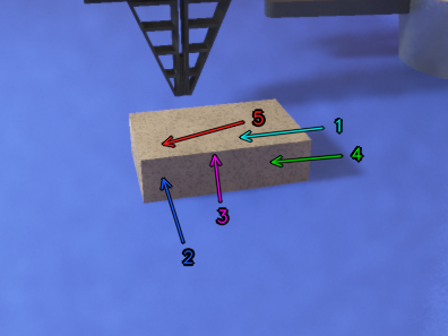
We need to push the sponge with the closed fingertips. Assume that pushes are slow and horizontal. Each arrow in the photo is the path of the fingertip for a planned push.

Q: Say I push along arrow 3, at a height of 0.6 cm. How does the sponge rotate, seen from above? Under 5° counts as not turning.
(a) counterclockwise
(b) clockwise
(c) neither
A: c
